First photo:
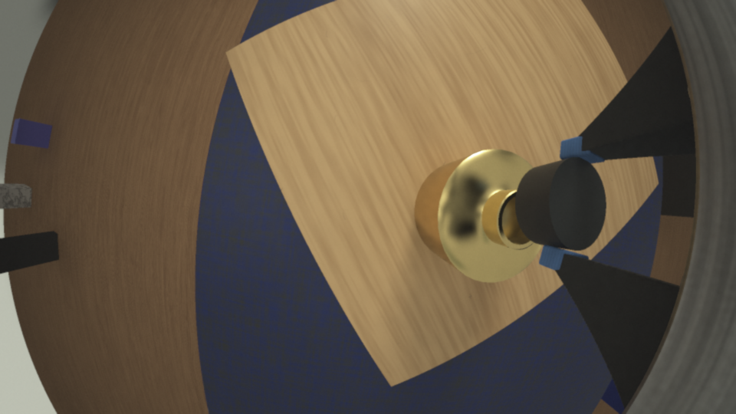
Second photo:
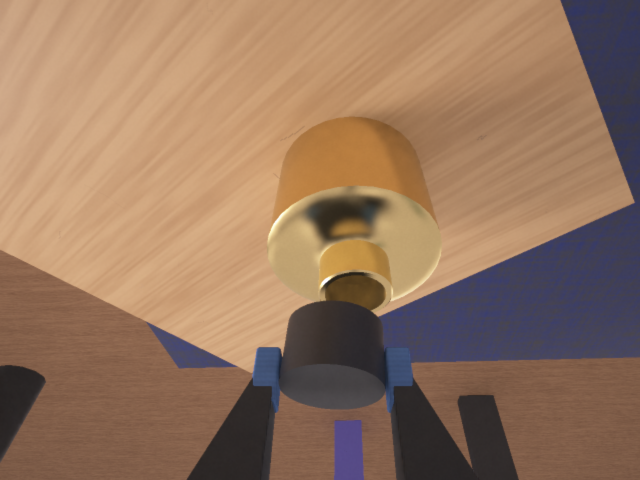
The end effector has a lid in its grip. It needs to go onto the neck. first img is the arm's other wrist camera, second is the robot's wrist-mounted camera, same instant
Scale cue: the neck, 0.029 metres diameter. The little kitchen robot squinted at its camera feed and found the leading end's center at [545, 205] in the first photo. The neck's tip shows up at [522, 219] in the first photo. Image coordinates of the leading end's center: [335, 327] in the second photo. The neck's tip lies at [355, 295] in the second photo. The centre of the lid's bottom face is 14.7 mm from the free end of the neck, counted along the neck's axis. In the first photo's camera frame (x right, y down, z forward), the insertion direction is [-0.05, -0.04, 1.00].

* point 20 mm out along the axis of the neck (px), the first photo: [548, 223]
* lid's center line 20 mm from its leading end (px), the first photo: [577, 203]
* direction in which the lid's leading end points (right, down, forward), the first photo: [-0.03, 0.02, 1.00]
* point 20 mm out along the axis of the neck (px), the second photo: [357, 341]
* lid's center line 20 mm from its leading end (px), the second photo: [331, 382]
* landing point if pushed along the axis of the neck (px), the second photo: [335, 294]
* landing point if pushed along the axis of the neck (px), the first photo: [526, 204]
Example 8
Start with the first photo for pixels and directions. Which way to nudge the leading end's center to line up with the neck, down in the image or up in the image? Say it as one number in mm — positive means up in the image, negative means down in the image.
-8
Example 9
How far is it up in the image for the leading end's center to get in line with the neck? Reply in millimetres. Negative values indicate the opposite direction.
-8
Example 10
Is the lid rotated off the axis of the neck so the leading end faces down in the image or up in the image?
down
